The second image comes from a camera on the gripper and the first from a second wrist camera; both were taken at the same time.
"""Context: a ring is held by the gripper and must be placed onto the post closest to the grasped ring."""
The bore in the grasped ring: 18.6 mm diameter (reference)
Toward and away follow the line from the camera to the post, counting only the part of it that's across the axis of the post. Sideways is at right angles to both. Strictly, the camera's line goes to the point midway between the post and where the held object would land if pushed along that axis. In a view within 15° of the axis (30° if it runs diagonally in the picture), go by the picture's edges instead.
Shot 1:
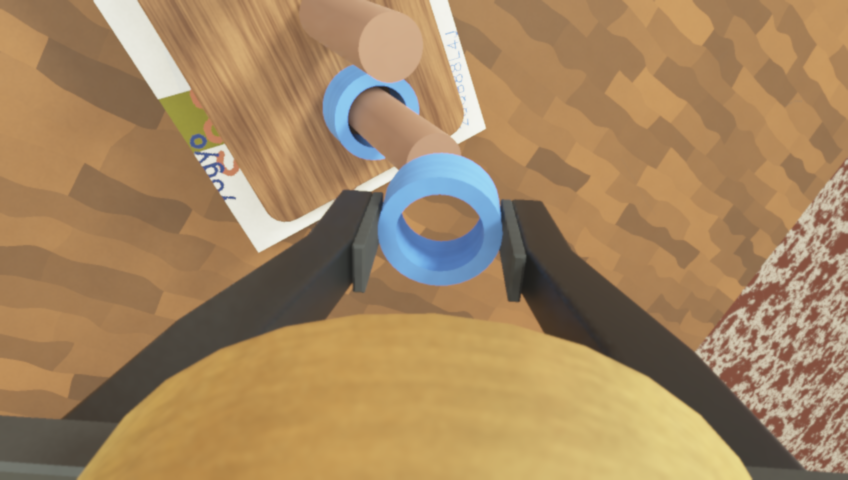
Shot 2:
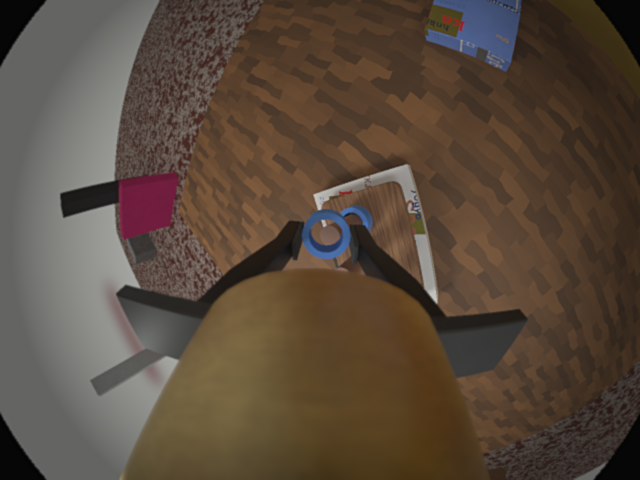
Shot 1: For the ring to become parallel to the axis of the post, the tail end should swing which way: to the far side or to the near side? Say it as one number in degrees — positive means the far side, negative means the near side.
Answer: 19
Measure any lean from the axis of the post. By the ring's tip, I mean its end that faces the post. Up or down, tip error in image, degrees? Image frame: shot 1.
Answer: Up 20°
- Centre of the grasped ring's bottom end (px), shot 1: [441, 206]
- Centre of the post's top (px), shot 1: [434, 162]
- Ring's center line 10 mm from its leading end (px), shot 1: [440, 227]
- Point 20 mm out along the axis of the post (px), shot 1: [474, 194]
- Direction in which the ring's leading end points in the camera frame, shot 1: [0.05, -0.50, 0.86]
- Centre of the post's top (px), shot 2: [329, 236]
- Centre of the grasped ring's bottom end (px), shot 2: [326, 230]
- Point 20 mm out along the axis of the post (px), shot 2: [313, 245]
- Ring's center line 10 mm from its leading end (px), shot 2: [326, 235]
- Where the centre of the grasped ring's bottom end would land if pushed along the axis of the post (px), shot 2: [333, 226]
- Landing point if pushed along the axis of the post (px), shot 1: [424, 190]
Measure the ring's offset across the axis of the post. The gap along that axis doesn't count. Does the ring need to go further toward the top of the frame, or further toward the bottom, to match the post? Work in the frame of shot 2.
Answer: Further toward the bottom
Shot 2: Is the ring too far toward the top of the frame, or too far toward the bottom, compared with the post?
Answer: Too far toward the top
